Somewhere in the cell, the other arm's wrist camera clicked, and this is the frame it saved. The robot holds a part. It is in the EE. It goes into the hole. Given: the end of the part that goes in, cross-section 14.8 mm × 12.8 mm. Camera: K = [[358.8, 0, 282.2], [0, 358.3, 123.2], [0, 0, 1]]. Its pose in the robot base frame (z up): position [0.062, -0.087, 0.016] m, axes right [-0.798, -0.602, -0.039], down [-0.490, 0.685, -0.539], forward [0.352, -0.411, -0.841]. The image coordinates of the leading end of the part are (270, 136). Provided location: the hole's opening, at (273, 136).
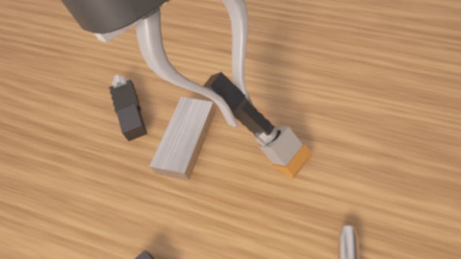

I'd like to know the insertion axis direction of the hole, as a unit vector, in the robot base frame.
[-0.68, 0.00, -0.74]
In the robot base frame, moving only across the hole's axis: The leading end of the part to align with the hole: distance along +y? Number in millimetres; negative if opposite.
-1
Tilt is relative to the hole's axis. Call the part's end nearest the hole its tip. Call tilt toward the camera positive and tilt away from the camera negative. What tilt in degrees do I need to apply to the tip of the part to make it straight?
+2.7°
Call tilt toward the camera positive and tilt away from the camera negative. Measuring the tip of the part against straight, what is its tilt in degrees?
-2.7°
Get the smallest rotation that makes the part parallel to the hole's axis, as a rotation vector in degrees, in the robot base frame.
[6, 0, -5]
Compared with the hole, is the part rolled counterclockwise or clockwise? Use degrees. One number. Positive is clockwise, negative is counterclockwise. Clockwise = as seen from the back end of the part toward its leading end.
-3.3
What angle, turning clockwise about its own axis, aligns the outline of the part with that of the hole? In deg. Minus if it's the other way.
3.3
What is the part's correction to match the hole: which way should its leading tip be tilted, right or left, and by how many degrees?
Left, 7.0 degrees
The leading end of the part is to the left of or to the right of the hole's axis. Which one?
Left
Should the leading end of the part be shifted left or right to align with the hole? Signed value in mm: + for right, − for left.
2
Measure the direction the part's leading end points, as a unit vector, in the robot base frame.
[-0.68, -0.13, -0.73]
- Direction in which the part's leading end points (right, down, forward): [0.65, 0.63, 0.43]
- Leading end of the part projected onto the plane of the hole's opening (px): (271, 137)
